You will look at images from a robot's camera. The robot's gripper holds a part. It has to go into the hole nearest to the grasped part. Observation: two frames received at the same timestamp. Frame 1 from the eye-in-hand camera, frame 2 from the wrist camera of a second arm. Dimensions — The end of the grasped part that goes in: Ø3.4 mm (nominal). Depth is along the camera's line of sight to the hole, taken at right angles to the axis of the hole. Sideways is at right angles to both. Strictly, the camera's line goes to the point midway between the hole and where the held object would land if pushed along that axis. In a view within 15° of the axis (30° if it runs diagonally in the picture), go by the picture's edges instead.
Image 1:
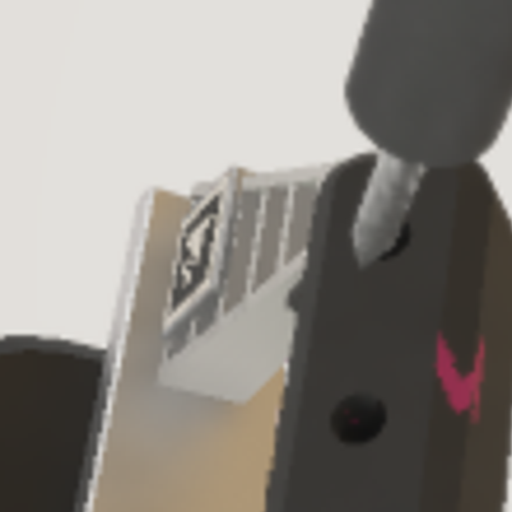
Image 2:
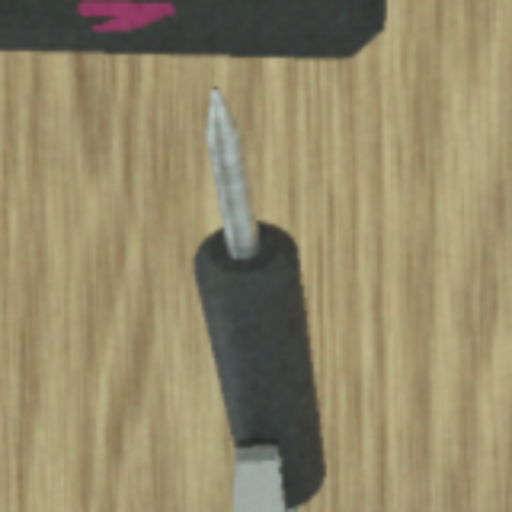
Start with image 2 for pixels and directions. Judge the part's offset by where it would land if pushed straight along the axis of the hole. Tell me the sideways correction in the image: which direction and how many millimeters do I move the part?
Right, 5 mm
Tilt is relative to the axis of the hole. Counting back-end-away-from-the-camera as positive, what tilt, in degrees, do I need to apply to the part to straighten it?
-27 degrees
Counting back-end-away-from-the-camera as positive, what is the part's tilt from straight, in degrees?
27 degrees
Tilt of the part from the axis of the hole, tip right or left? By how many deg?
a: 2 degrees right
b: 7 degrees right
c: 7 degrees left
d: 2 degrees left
c
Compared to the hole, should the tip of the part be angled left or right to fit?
Right.
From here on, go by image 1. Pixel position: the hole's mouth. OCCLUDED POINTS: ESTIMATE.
(384, 236)
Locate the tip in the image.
(361, 265)
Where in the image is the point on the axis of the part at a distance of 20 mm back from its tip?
(414, 130)
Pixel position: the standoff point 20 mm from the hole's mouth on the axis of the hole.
(305, 115)
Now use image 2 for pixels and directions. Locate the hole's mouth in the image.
(270, 46)
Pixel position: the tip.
(215, 88)
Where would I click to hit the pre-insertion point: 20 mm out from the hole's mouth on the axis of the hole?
(265, 254)
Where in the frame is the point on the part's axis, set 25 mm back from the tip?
(247, 268)
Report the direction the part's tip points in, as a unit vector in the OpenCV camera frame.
[-0.07, -0.69, -0.72]
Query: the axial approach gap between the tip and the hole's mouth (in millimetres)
4 mm
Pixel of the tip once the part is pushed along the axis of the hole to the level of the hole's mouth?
(215, 44)
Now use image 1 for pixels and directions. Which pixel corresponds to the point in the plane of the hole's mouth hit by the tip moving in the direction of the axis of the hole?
(376, 286)
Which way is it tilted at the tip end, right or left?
left
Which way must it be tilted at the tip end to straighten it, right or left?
right
